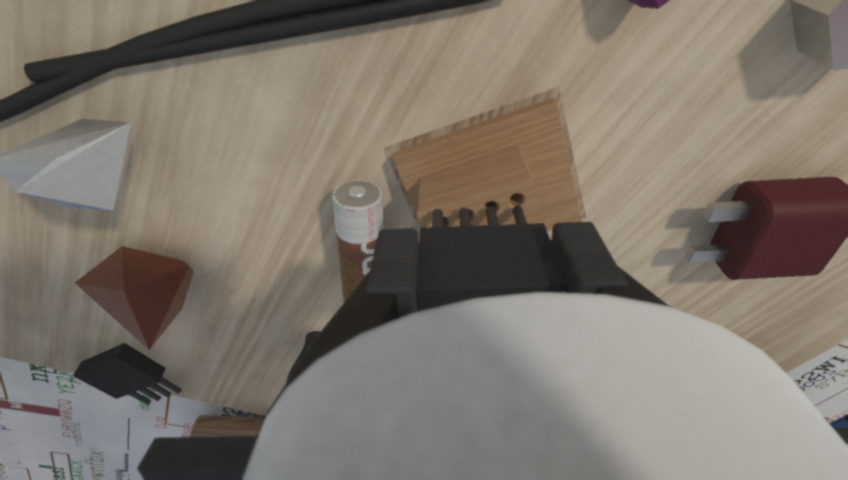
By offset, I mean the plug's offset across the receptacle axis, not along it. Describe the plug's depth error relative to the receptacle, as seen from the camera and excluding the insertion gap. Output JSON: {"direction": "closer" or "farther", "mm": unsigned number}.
{"direction": "closer", "mm": 2.0}
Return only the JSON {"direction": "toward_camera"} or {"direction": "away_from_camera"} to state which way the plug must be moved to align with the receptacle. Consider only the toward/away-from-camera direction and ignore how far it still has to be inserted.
{"direction": "away_from_camera"}
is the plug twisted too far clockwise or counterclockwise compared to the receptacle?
clockwise
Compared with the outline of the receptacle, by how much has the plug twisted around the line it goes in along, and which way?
Clockwise, 17°.
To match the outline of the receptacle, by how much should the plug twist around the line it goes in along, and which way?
Anticlockwise, 17°.
